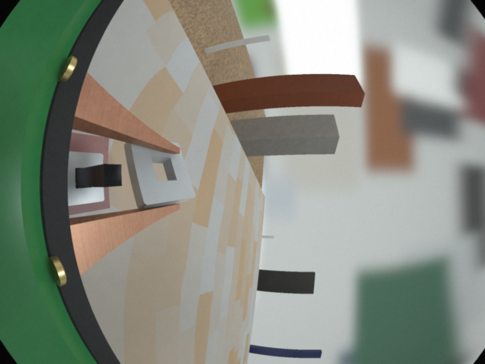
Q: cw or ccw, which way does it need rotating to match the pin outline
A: ccw
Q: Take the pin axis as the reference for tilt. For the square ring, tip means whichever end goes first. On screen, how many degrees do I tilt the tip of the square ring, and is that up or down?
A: 23°, up
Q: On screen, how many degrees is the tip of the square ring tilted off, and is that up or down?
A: 23°, down
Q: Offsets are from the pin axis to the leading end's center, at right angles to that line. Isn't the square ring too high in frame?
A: No
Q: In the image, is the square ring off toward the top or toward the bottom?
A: Bottom
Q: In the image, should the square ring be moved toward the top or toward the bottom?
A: Top
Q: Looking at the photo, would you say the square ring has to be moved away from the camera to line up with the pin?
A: No
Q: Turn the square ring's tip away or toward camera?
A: toward
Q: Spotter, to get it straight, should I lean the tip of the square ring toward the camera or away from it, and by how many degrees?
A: Toward the camera, 8°
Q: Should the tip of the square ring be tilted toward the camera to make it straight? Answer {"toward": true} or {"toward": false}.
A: {"toward": true}
